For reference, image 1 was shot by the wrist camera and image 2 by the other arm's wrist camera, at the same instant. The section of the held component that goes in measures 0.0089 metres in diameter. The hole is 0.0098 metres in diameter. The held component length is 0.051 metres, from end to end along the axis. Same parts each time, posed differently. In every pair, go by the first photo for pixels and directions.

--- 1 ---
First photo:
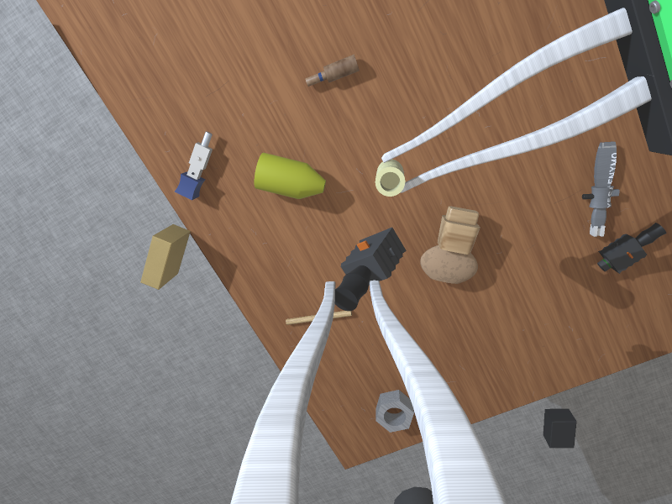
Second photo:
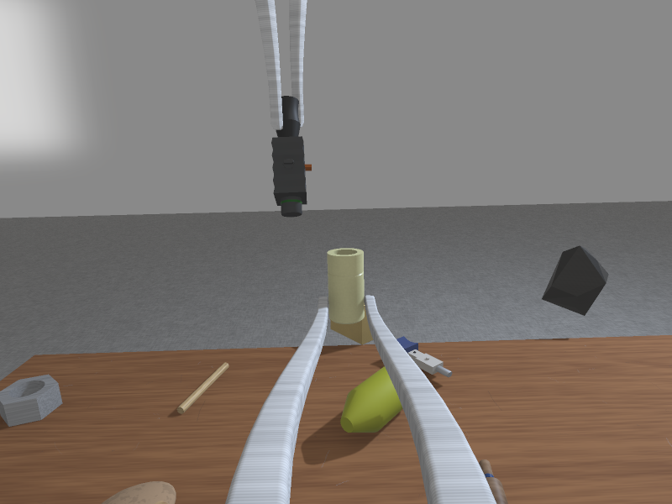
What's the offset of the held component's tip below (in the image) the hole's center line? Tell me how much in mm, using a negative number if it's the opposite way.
+25.0

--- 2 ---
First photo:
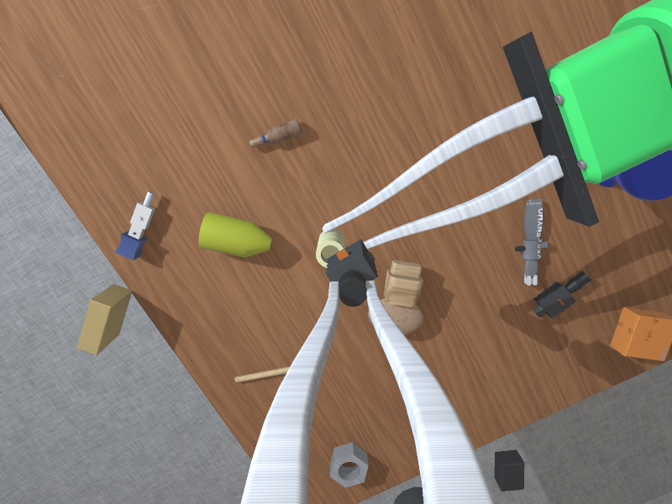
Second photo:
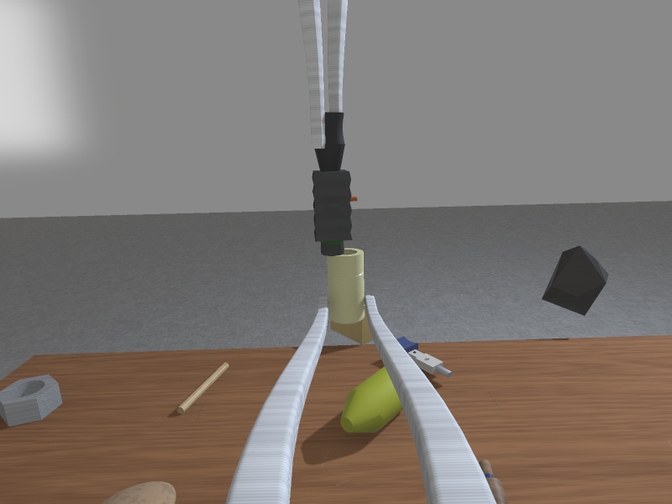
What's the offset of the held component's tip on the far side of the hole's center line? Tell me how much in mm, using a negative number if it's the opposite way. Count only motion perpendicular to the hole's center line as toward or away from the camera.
+0.1

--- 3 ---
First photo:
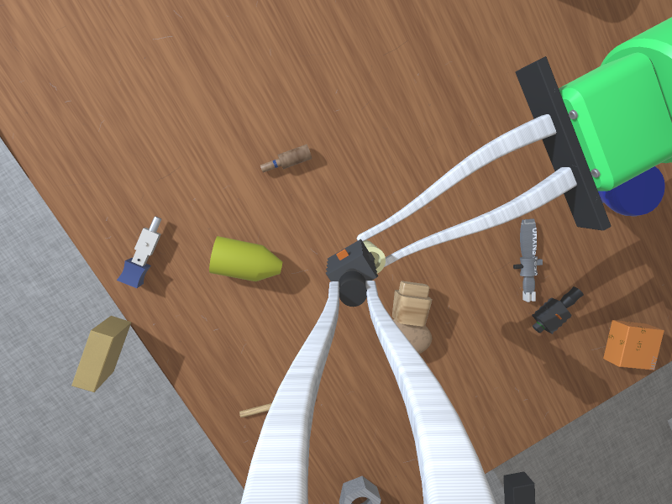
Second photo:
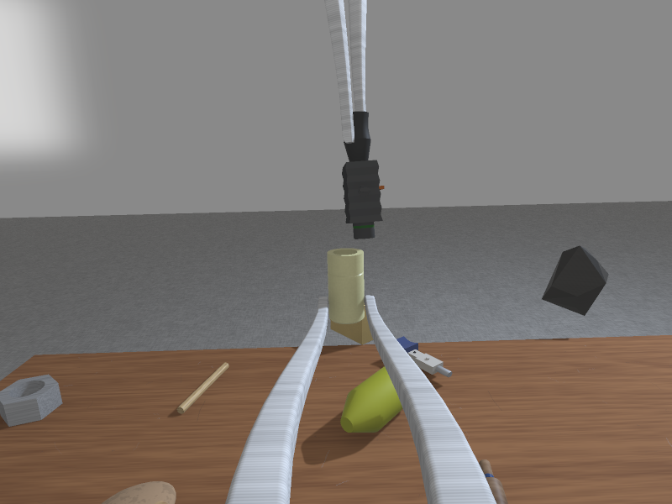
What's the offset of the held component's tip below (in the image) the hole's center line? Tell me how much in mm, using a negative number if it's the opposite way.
-3.5

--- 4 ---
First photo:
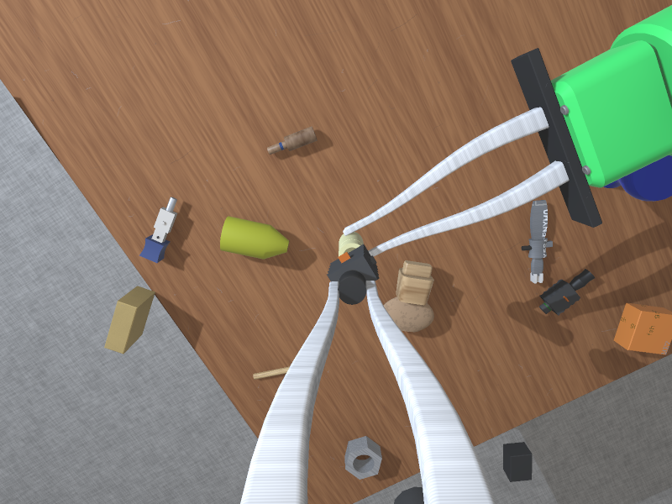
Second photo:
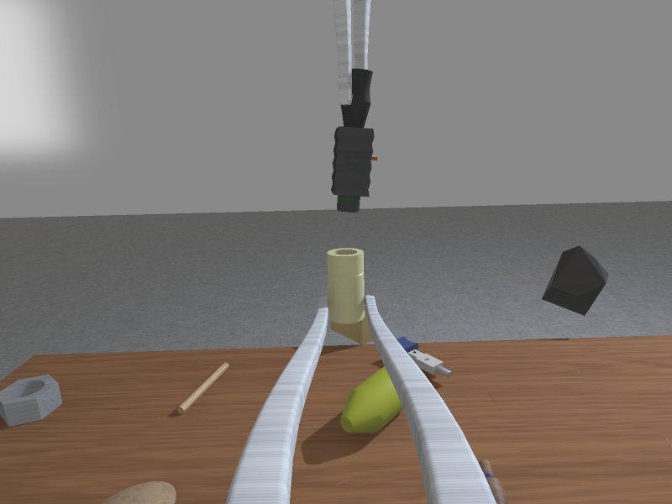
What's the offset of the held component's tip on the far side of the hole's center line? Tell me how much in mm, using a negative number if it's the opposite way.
-1.8
